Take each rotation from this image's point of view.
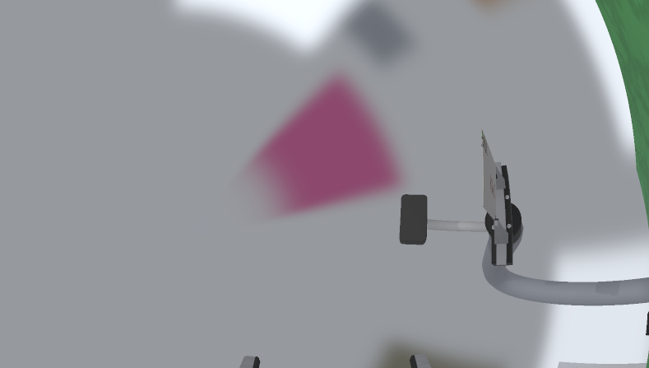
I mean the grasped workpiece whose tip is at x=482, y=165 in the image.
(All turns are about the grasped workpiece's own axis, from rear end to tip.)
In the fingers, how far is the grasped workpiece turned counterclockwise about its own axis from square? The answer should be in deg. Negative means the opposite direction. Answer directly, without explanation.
-5
